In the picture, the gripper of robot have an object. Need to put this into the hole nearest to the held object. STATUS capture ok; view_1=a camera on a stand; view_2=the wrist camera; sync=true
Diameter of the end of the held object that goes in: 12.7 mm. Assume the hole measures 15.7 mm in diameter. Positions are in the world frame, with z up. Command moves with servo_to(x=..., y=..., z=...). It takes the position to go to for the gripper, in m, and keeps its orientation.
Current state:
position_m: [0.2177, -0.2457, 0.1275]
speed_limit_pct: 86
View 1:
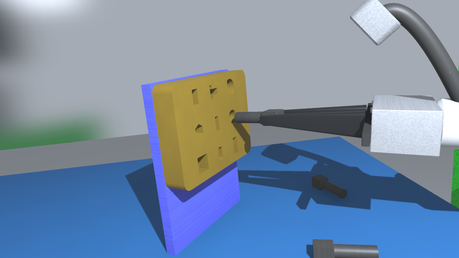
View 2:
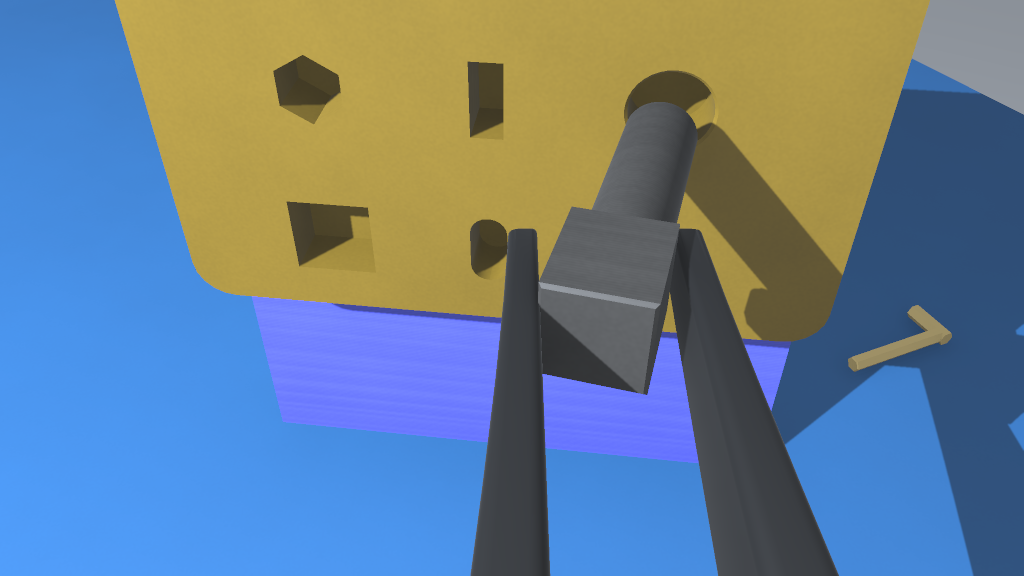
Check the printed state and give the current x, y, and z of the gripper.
[0.2177, -0.2457, 0.1275]
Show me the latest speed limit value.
86%
